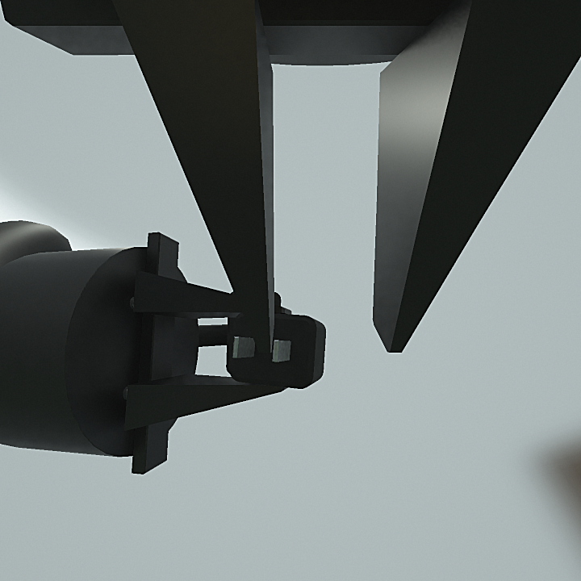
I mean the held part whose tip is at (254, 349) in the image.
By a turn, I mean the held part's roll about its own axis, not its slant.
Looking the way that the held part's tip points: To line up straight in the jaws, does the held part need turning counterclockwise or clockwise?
clockwise
